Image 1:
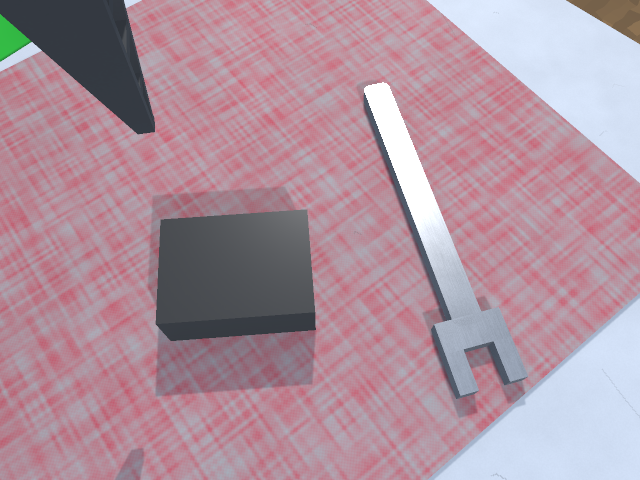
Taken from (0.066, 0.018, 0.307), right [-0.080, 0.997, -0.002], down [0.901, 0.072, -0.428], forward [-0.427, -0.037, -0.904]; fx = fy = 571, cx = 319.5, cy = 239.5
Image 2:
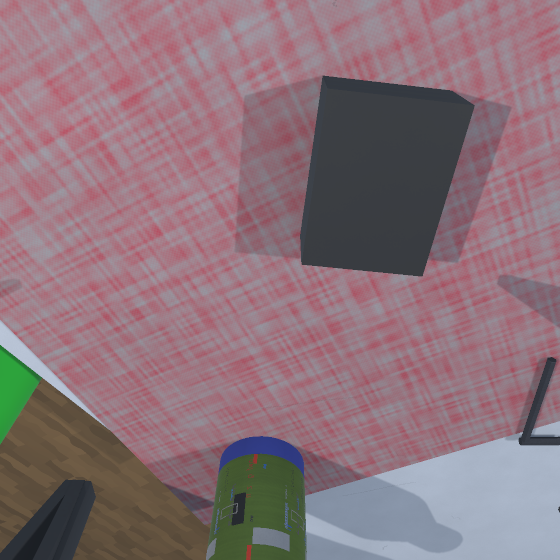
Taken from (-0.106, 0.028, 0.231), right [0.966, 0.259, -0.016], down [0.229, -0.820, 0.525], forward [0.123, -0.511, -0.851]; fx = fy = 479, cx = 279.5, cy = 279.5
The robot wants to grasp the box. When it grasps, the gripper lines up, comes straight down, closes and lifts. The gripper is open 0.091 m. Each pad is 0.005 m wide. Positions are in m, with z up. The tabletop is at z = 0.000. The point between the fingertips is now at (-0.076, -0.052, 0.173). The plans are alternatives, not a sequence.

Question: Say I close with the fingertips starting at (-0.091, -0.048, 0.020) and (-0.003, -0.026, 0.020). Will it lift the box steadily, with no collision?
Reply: Yes.

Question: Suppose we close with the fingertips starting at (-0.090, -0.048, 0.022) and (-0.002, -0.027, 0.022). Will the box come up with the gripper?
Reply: Yes.

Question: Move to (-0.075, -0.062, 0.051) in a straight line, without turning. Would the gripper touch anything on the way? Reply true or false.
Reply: false
